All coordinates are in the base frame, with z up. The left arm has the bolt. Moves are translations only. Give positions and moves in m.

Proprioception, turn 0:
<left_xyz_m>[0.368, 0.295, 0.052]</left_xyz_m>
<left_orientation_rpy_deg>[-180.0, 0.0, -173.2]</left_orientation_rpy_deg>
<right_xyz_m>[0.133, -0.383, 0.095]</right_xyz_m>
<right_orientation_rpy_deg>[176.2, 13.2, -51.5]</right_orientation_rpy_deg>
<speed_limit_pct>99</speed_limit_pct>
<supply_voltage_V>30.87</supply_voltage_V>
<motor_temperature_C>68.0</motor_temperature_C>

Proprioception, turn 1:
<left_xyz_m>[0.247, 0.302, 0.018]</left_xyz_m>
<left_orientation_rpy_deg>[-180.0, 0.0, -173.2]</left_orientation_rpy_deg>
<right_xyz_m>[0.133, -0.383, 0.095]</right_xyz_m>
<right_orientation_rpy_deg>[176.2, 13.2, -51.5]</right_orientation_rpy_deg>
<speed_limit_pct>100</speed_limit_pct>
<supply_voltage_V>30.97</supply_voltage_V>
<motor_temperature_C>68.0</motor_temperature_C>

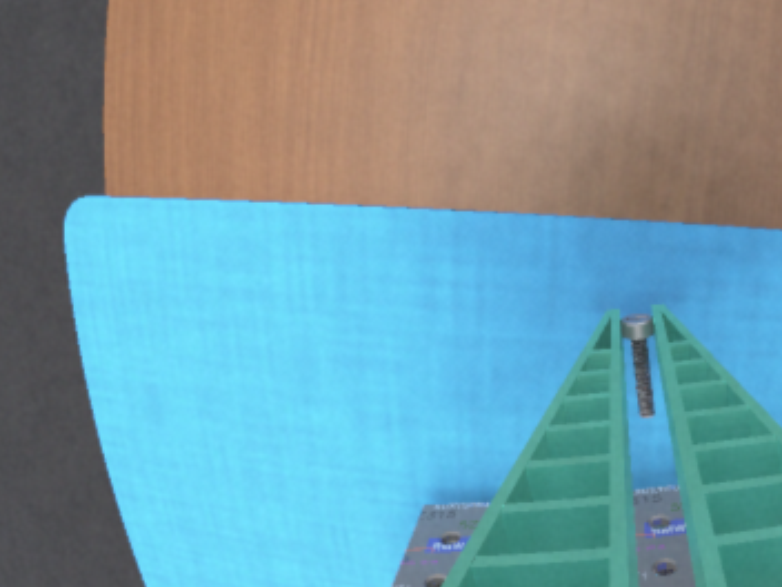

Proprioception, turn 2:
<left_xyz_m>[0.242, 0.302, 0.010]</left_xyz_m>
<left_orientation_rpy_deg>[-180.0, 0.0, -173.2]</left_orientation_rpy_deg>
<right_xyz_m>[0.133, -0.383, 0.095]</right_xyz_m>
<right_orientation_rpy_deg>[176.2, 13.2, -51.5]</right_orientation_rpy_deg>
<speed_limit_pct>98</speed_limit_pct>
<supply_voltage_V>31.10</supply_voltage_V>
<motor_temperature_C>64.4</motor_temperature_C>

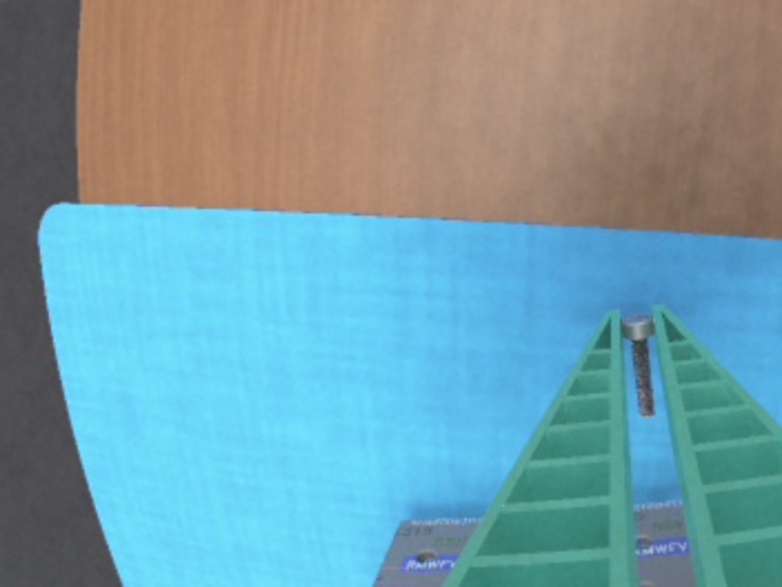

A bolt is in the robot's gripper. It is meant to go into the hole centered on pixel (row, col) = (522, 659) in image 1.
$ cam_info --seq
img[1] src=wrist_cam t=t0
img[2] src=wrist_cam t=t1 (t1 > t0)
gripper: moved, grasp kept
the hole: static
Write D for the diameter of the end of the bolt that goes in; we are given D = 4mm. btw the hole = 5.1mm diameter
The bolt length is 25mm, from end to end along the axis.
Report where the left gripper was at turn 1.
[0.247, 0.302, 0.018]
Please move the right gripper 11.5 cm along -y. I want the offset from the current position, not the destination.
[0.000, -0.115, 0.000]
